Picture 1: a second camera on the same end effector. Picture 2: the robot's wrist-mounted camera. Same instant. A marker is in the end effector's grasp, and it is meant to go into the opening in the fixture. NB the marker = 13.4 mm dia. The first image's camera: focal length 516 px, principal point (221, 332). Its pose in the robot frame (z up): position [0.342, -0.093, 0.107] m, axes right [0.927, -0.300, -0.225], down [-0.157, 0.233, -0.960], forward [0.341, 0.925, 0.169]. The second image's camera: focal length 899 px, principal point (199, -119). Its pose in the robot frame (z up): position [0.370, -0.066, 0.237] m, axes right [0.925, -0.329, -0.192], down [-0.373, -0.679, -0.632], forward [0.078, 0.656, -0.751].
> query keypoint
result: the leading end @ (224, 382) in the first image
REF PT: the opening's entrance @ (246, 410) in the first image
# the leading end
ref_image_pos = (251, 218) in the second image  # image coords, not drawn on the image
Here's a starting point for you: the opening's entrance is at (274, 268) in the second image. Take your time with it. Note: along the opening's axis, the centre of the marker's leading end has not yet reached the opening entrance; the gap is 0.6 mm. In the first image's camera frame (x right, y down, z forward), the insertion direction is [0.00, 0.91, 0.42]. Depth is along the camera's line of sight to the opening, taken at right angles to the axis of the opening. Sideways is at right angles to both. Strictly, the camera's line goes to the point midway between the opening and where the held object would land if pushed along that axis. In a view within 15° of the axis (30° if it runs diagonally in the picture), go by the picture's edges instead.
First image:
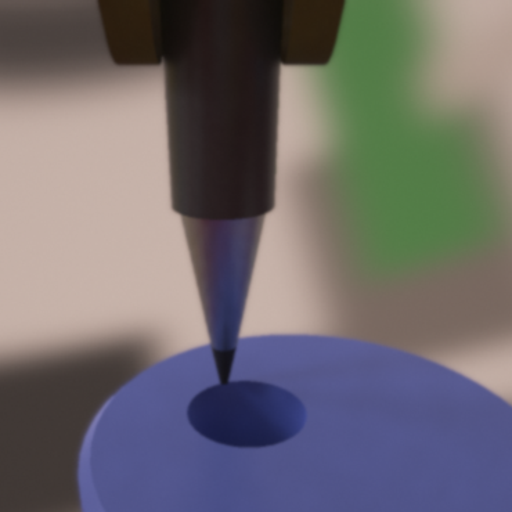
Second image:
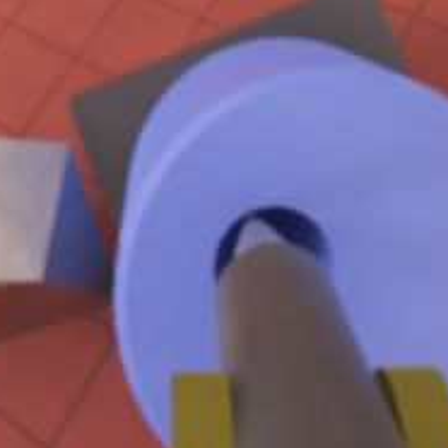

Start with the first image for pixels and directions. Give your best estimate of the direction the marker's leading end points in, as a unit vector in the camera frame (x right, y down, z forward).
[0.01, 0.88, 0.48]
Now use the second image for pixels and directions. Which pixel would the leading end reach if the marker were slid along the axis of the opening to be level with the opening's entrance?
(251, 217)
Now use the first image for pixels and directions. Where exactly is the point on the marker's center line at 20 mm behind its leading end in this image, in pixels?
(223, 259)
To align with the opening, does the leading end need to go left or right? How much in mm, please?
3.4 mm right
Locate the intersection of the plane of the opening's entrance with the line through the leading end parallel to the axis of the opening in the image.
(224, 385)
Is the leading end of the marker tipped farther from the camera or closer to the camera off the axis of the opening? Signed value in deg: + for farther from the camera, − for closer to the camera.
4
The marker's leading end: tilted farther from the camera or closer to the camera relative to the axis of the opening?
Farther
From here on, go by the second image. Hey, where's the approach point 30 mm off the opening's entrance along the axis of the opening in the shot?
(310, 362)
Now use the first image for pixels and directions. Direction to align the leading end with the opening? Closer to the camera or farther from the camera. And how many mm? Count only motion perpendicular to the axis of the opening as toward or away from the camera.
6.9 mm closer
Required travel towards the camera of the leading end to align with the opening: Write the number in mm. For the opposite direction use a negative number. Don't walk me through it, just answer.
6.9
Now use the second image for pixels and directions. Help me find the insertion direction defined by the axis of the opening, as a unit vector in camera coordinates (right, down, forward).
[-0.04, 0.10, 0.99]
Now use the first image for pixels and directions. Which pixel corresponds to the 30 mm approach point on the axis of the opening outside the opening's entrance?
(251, 196)
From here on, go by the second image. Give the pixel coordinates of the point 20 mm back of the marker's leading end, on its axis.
(267, 276)
